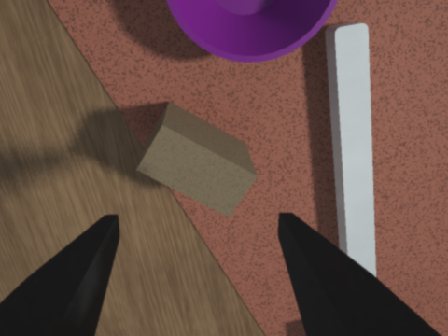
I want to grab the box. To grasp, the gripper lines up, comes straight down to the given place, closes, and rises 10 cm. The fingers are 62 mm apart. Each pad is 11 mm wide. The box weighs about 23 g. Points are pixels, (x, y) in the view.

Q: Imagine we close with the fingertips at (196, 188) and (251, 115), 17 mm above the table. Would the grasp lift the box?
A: Yes
